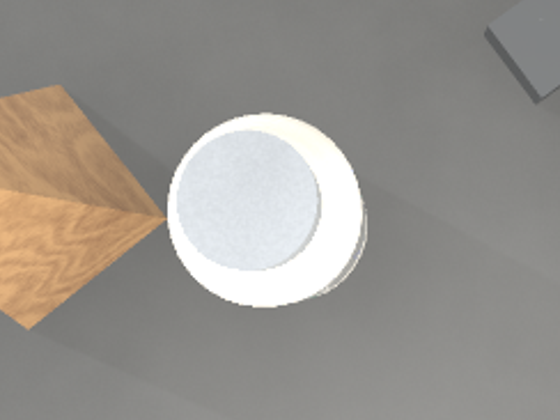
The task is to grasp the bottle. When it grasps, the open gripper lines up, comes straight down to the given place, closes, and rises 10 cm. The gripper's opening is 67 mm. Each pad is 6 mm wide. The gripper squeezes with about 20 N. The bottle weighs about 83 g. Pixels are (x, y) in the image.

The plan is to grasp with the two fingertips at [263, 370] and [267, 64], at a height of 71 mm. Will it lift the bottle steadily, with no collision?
Yes.
